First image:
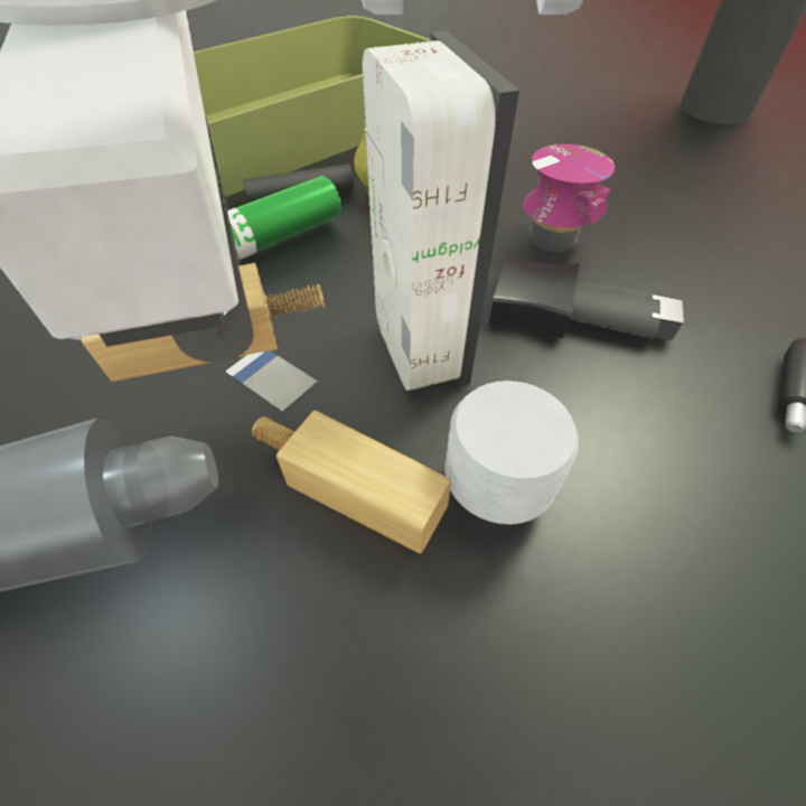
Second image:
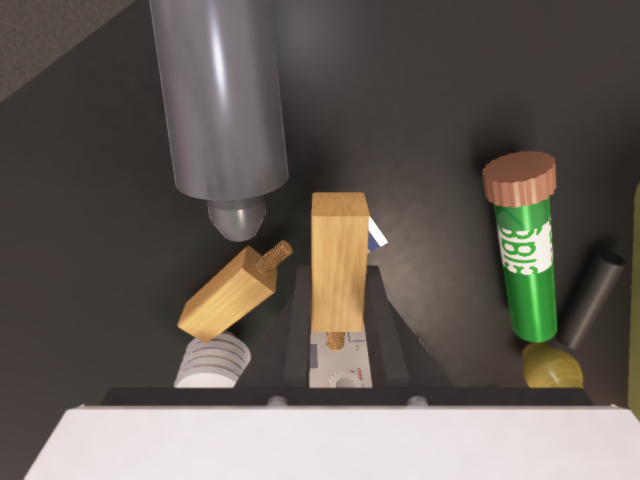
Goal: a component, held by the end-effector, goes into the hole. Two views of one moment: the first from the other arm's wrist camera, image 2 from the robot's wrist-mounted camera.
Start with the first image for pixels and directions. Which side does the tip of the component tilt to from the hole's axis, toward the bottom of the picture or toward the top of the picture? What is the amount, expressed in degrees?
0°
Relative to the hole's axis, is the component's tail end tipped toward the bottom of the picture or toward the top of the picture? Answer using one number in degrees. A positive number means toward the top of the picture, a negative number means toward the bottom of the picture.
0
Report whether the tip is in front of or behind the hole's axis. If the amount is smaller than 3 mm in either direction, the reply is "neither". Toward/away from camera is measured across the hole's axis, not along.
neither
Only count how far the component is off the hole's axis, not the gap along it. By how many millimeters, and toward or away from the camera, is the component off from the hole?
2.0 mm toward the camera.
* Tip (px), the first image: [321, 295]
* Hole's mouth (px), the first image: [386, 265]
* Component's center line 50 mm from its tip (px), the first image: [161, 328]
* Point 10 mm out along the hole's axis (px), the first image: [358, 270]
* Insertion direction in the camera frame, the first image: [0.95, -0.24, 0.19]
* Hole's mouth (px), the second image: [345, 385]
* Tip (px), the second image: [335, 344]
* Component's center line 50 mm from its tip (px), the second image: [338, 247]
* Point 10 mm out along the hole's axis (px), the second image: [346, 371]
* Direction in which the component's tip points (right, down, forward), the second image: [0.00, 0.86, 0.52]
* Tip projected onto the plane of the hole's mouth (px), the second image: [334, 380]
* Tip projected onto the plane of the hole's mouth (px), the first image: [391, 281]
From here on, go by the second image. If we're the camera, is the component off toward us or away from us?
away from us
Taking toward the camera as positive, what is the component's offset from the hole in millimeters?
-2.4 mm
